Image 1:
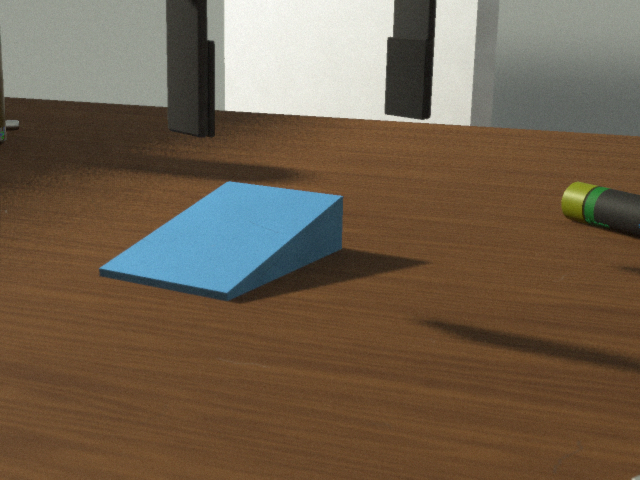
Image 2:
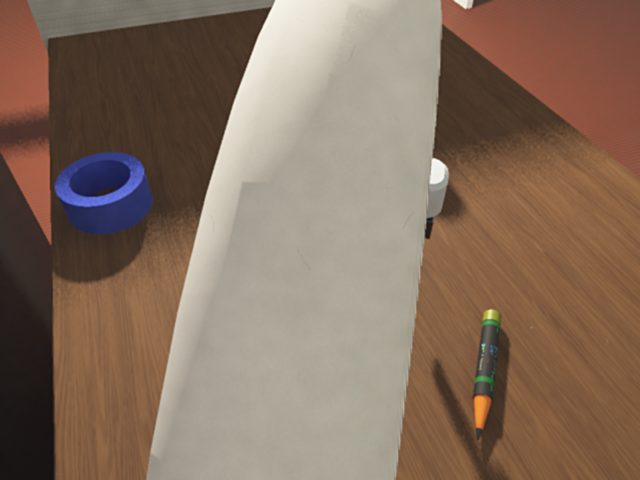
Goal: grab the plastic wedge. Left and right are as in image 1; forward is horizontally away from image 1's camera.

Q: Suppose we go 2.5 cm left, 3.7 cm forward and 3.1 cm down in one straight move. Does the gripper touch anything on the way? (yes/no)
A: no
